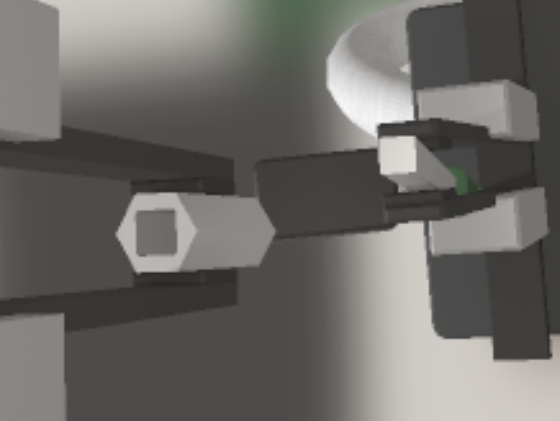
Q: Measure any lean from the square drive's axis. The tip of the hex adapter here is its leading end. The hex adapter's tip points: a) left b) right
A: b
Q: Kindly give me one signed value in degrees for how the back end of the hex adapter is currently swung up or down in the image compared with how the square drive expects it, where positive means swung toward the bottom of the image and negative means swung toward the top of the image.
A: +2.7°
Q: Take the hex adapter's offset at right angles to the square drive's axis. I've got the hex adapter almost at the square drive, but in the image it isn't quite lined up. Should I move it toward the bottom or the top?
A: top
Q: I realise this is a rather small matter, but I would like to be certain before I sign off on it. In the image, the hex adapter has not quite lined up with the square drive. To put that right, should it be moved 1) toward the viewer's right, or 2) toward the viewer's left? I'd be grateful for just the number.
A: 1
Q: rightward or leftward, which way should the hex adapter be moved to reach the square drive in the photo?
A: rightward
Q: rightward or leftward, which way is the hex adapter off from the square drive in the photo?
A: leftward
